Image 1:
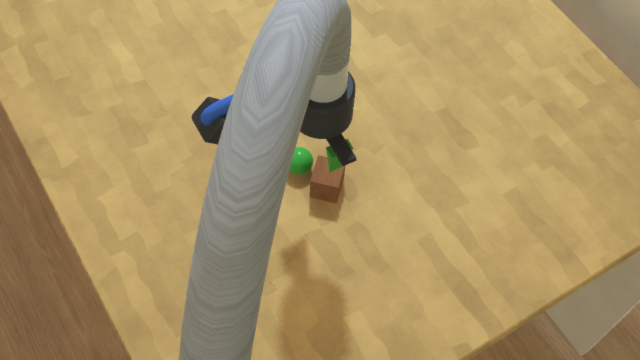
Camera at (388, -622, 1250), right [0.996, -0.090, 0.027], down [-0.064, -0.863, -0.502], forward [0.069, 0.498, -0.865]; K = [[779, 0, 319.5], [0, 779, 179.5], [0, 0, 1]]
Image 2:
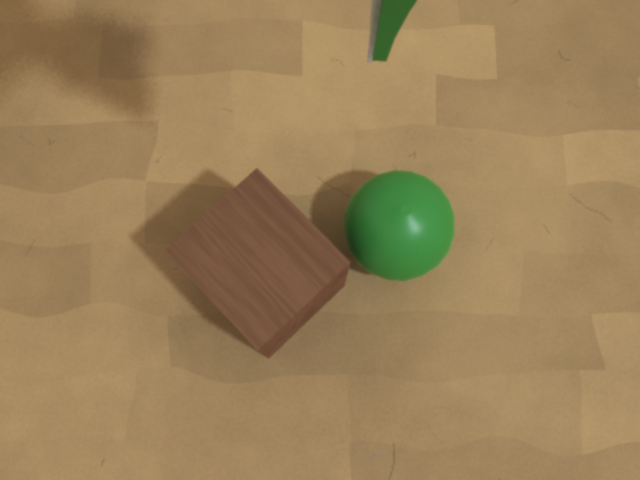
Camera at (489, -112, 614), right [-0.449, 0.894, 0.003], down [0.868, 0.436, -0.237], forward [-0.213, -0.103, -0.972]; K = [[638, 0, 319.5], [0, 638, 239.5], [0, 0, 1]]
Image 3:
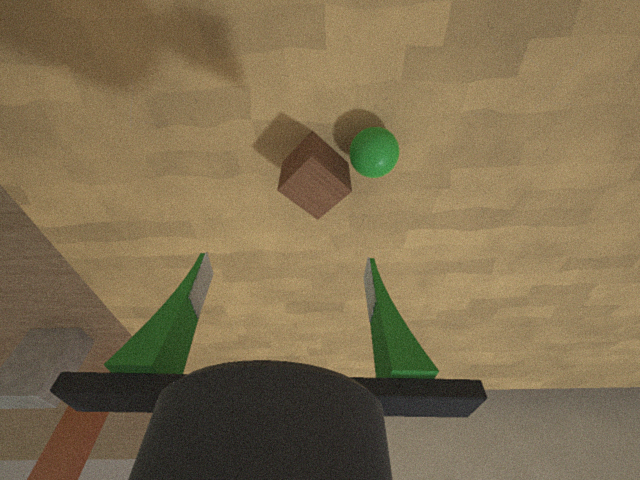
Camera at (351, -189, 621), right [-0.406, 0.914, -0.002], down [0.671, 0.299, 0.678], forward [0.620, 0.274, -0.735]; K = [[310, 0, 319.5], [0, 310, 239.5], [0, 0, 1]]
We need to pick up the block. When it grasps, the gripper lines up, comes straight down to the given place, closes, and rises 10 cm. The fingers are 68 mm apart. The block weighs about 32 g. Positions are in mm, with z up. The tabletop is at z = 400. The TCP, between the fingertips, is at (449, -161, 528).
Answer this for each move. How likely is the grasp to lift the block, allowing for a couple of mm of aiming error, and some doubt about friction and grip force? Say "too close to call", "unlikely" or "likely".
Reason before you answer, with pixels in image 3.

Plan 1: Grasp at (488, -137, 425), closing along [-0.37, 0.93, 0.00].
Open fingertips: (266, 206) and (353, 209)
Their height above the table: 25 mm
Way in: clear.
The fingers overlap it by 15 mm from their tips.
They meet a corner or a slope.
That's too steep for friction to hold.
Answer: unlikely
